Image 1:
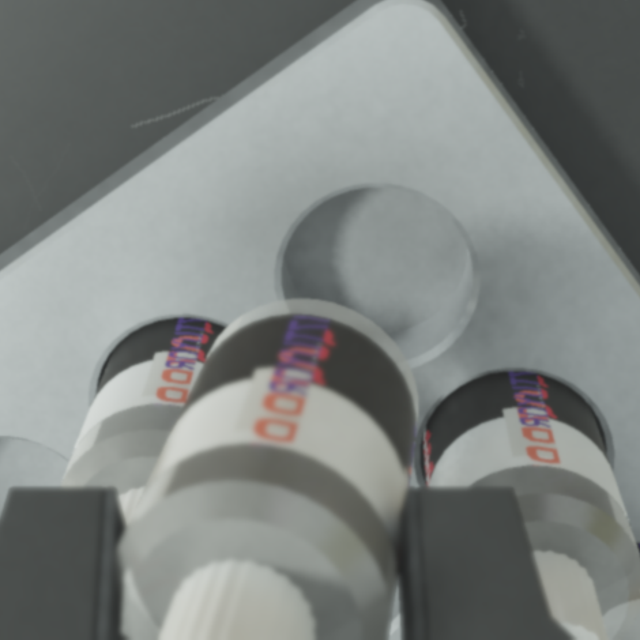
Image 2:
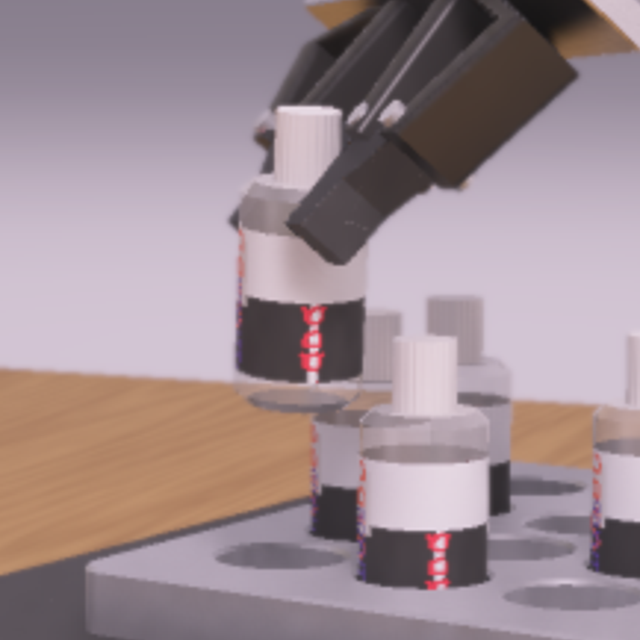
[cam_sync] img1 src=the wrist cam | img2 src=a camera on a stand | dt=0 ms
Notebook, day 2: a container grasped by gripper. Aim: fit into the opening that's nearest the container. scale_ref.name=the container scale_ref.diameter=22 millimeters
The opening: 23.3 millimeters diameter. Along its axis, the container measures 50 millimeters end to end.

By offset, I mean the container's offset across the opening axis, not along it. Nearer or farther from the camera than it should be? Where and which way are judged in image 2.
nearer

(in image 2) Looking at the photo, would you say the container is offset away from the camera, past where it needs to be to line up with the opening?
No

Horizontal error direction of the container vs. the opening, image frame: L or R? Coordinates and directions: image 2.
R

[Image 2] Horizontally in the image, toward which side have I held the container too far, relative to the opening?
The right.

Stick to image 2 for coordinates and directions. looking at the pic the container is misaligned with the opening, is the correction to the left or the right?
to the left

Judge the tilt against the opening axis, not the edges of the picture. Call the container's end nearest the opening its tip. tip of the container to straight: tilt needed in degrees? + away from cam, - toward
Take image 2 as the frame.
-5°

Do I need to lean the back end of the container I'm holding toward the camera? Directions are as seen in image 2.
No.

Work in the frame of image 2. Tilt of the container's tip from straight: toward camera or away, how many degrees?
Away, 5°

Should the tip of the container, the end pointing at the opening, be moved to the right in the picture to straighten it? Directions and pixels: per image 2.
Yes

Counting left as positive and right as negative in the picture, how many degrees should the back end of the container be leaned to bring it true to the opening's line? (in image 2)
2°
